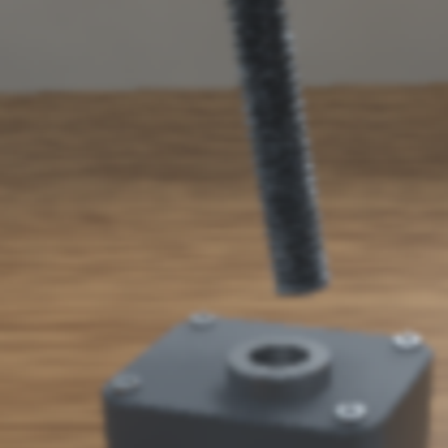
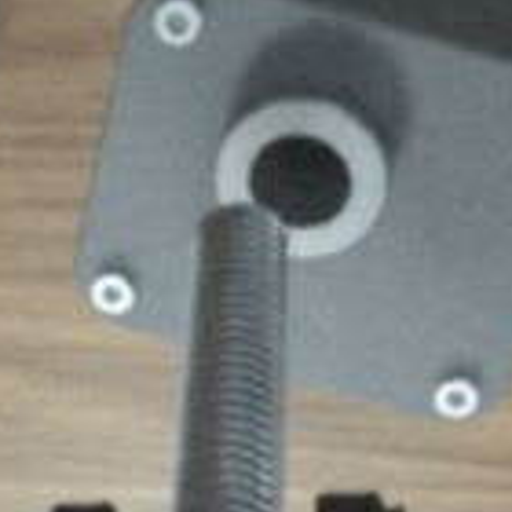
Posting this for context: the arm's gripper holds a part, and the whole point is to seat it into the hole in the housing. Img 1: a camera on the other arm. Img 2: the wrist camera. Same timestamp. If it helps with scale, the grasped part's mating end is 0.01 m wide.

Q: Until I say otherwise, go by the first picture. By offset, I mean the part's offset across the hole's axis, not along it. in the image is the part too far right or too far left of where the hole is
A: too far right
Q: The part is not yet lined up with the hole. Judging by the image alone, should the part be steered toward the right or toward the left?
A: Toward the left
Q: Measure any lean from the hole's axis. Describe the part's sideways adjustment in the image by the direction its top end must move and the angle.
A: Right, 9°
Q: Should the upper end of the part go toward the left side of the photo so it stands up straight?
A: No
